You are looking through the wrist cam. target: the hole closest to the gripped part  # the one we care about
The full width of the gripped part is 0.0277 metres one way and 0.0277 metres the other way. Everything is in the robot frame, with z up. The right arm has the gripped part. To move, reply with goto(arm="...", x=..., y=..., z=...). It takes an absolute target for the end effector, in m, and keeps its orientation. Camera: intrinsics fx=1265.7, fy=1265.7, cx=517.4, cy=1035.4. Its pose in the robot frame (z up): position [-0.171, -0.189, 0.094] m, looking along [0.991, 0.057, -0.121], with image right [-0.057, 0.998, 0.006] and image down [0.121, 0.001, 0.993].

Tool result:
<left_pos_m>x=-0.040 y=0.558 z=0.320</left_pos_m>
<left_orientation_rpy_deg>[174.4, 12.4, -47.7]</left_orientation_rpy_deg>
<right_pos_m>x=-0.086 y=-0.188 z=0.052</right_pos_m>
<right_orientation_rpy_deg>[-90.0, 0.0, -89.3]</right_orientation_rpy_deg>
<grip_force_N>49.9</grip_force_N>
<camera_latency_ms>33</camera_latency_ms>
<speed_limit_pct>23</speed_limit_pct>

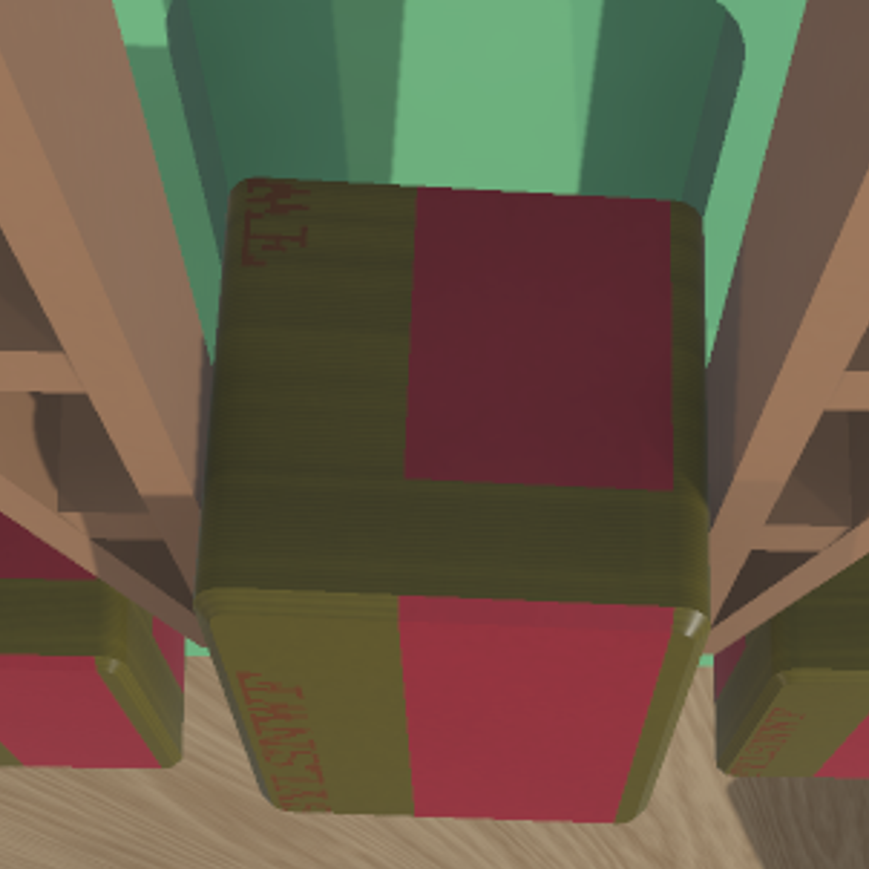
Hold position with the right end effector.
goto(arm="right", x=-0.086, y=-0.188, z=0.052)
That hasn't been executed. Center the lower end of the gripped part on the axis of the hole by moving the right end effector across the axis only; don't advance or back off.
goto(arm="right", x=-0.087, y=-0.189, z=0.052)
